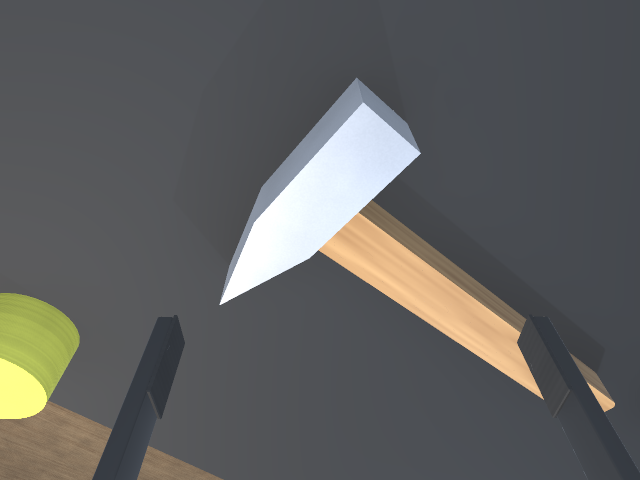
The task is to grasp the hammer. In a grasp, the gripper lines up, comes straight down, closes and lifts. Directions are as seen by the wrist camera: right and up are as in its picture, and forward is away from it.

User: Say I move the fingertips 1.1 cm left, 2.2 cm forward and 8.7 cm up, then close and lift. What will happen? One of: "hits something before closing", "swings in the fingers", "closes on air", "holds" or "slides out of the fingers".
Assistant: closes on air

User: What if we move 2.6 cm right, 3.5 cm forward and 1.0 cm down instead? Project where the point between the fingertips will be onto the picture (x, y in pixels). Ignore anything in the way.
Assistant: (416, 335)

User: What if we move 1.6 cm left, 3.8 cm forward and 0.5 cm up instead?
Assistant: (302, 294)
